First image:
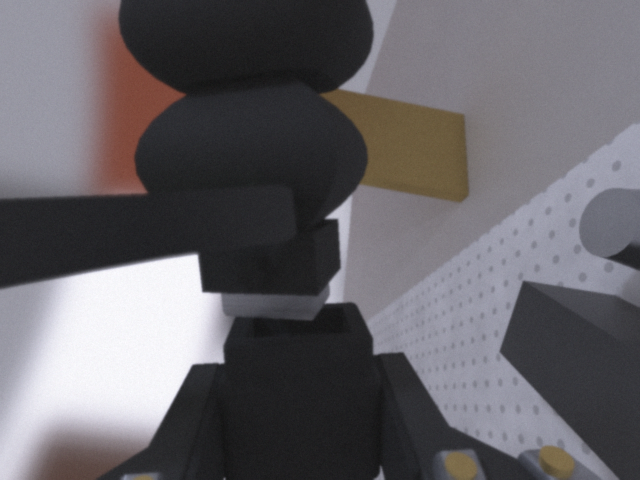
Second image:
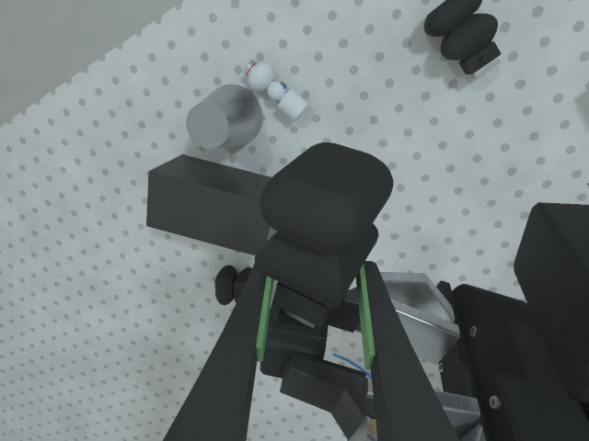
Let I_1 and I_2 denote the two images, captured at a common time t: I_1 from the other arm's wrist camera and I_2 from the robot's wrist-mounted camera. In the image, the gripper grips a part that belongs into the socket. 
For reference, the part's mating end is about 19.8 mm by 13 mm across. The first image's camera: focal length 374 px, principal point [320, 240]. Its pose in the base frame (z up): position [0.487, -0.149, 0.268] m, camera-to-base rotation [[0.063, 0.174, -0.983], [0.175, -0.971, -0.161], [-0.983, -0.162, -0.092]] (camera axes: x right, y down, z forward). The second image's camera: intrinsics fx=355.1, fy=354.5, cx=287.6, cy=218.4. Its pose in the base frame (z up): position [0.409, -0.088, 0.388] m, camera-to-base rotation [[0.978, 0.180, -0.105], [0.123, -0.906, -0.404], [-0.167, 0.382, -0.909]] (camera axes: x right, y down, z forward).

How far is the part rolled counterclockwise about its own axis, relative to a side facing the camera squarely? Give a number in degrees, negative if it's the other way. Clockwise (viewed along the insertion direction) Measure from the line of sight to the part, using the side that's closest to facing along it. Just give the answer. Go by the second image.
-19
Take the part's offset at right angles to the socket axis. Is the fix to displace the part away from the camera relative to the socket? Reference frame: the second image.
Yes
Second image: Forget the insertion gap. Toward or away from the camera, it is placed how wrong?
Too much toward the camera
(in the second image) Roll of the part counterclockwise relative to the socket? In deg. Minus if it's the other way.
-19
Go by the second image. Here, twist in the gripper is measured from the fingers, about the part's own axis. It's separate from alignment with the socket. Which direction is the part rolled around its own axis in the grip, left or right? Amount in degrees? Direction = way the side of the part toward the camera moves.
Left, 26 degrees
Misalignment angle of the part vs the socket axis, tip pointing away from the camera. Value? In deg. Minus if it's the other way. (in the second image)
2
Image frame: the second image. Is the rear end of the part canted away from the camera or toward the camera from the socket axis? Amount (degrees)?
Toward, 2 degrees
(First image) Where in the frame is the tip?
[279, 307]
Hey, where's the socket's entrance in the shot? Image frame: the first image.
[298, 321]
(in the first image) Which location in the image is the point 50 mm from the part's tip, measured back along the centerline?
[258, 61]
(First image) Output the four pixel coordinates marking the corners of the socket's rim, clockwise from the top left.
[252, 311], [342, 307], [352, 332], [244, 338]
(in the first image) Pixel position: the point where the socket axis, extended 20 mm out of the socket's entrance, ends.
[295, 235]
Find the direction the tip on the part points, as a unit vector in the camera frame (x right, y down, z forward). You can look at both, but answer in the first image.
[0.06, 0.98, 0.17]
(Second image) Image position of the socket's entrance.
[300, 304]
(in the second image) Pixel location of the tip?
[309, 305]
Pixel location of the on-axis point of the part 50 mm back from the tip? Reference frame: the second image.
[327, 206]
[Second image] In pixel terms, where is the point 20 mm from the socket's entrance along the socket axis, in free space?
[305, 270]
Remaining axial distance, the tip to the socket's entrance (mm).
5 mm
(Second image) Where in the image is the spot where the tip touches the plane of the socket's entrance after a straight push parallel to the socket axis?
[308, 313]
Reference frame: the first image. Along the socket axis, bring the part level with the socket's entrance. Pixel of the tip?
[280, 329]
